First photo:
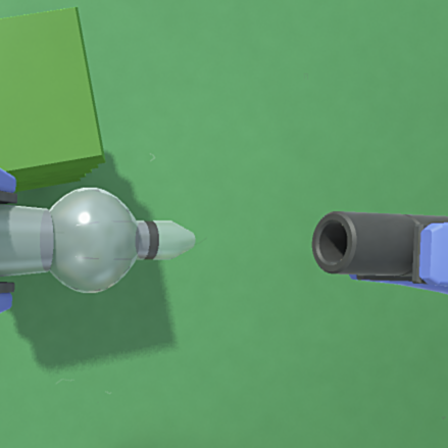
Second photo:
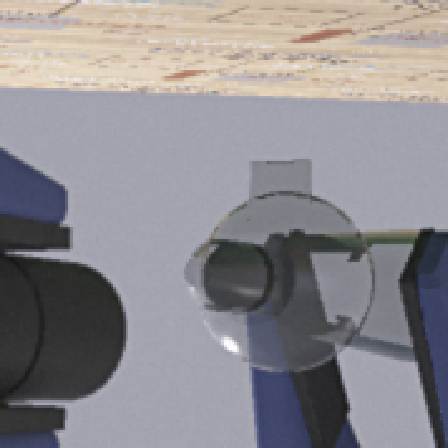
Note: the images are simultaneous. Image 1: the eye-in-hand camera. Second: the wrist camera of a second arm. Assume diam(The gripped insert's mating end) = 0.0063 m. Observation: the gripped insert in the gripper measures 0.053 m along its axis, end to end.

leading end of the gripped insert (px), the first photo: (191, 240)
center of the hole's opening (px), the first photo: (331, 242)
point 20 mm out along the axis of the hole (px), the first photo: (214, 238)
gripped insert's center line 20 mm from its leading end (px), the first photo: (73, 240)
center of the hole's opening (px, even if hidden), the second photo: (68, 331)
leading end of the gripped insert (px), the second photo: (198, 273)
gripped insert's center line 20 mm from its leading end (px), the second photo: (294, 283)
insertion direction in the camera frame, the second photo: [-0.53, -0.02, -0.85]
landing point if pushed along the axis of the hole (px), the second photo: (73, 254)
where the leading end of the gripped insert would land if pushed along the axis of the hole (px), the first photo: (308, 244)

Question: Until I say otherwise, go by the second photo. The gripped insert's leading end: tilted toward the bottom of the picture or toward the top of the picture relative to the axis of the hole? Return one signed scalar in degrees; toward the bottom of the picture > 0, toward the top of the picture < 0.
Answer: +1.0

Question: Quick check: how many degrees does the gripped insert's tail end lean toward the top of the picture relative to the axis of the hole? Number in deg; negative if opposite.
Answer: +1.0

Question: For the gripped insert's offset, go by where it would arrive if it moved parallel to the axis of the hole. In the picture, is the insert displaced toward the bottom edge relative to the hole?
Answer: No

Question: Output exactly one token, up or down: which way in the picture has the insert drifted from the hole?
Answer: up

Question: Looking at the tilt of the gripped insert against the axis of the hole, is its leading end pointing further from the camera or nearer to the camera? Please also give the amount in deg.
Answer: 2.0 degrees further

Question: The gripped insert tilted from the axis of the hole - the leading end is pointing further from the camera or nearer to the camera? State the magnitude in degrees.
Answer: 2.0 degrees further
